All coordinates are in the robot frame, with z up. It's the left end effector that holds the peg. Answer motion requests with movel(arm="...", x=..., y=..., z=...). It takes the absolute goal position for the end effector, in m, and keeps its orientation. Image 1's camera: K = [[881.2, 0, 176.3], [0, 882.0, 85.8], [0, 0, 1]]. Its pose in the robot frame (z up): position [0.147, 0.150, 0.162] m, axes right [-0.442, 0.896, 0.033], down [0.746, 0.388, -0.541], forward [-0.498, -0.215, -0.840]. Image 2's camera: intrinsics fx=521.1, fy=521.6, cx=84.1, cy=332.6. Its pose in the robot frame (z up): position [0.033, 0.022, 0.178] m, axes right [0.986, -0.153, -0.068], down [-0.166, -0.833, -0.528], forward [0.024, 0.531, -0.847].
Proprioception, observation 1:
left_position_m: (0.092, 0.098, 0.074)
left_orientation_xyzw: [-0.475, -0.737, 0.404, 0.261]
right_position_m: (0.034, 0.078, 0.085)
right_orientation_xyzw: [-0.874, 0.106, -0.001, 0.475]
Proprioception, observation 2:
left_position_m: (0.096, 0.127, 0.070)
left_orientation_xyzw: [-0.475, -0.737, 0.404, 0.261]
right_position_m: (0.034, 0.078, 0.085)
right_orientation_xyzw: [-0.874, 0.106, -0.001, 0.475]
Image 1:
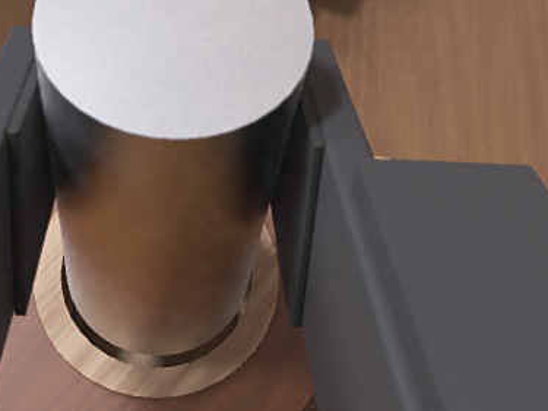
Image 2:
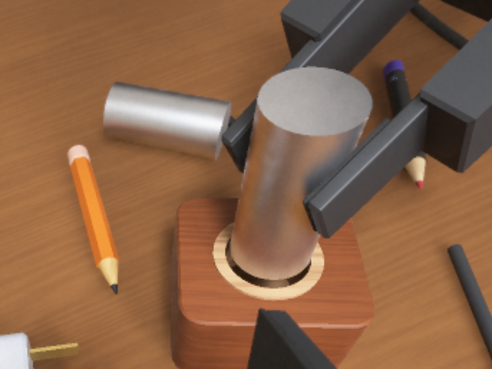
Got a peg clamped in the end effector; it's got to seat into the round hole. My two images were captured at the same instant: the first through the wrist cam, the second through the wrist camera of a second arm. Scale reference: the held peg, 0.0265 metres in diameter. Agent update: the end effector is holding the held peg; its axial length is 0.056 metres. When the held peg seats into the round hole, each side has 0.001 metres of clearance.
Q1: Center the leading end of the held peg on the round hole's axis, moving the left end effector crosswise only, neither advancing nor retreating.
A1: movel(arm="left", x=0.096, y=0.127, z=0.070)
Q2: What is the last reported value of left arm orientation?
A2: [-0.475, -0.737, 0.404, 0.261]
